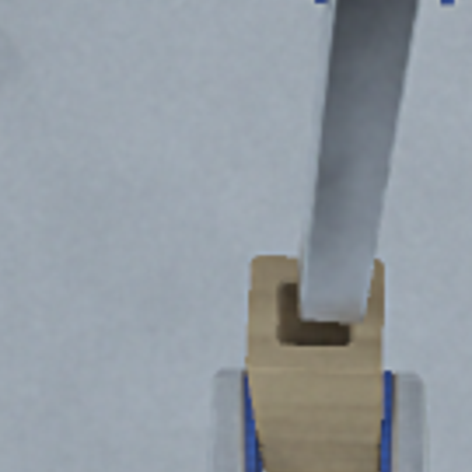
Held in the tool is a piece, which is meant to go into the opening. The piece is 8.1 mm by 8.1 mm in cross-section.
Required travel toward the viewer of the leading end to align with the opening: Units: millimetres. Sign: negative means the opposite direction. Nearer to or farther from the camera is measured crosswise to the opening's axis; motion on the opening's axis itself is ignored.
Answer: 0

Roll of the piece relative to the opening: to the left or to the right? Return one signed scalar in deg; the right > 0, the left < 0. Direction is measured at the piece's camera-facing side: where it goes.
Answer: +3

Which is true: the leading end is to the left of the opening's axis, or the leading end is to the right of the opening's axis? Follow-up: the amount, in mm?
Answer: right, 2 mm

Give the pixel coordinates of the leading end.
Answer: (330, 294)

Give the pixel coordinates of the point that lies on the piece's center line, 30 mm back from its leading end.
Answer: (360, 70)

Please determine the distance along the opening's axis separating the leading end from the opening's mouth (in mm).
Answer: 3 mm

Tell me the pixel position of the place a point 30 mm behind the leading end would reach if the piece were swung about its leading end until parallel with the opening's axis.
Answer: (319, 67)

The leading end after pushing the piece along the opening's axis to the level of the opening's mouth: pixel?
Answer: (331, 312)
